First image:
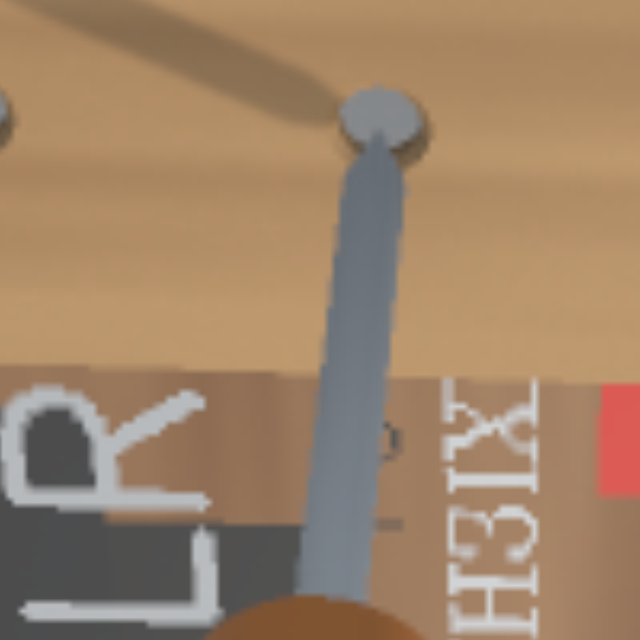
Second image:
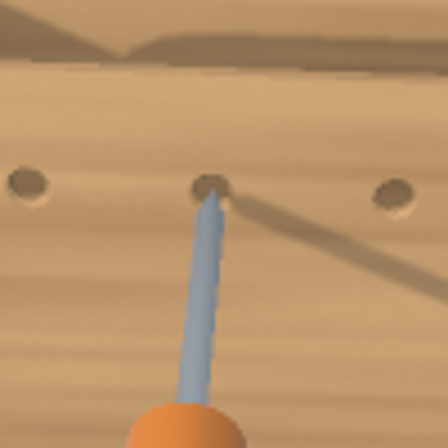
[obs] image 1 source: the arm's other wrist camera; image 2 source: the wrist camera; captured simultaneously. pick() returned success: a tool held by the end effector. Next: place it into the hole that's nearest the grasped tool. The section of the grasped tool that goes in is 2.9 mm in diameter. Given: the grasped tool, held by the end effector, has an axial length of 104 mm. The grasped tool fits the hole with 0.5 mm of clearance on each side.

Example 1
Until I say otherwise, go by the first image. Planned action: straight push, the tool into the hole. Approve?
Yes. It's lined up and straight, so slide it straight in.
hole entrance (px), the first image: [379, 129]
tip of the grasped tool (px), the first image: [379, 135]
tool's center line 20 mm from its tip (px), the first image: [353, 384]
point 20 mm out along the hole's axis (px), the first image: [351, 378]
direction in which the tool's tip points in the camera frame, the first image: [0.00, -0.71, 0.71]
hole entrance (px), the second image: [212, 193]
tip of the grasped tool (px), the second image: [212, 192]
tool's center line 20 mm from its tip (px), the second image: [201, 305]
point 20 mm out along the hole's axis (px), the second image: [202, 306]
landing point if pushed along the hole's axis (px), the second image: [212, 191]
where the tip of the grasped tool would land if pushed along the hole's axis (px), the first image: [379, 133]
